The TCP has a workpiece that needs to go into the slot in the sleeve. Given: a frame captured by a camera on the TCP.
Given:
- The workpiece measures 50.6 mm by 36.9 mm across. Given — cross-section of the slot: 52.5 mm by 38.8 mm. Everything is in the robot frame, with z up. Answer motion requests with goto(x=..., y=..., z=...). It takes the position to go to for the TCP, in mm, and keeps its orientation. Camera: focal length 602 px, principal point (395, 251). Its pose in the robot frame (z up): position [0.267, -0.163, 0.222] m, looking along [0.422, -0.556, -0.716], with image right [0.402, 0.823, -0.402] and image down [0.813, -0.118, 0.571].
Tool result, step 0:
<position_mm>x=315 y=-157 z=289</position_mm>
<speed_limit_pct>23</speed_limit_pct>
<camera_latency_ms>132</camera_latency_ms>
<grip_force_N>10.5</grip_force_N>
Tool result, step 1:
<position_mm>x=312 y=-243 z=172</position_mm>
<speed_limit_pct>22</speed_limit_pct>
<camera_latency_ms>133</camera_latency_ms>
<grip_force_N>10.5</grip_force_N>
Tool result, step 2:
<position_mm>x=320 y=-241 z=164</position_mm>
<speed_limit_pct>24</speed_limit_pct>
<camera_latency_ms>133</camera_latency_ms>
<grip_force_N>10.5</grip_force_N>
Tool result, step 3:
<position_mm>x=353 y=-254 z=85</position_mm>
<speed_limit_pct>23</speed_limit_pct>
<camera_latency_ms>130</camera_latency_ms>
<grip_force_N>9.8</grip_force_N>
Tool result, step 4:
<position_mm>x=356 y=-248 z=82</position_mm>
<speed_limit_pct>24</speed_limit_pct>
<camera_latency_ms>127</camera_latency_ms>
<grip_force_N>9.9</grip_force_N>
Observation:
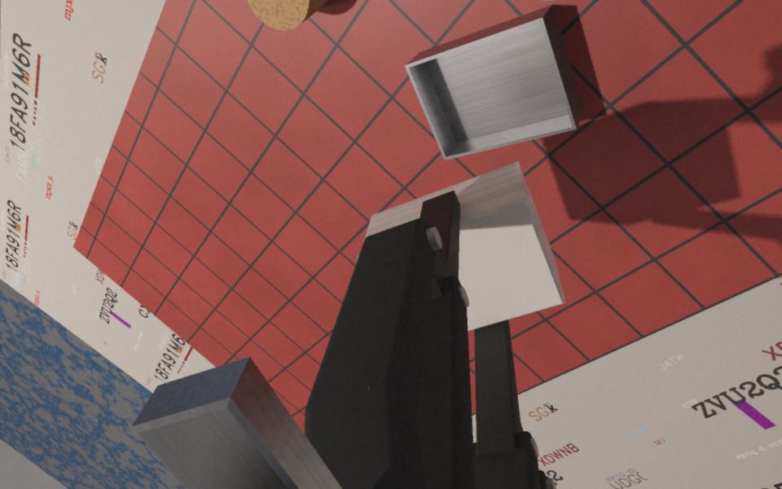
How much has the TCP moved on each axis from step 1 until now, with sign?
x=44 y=-5 z=-90
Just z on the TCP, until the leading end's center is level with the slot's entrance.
goto(x=356, y=-248, z=32)
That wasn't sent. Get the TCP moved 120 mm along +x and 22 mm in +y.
goto(x=476, y=-226, z=82)
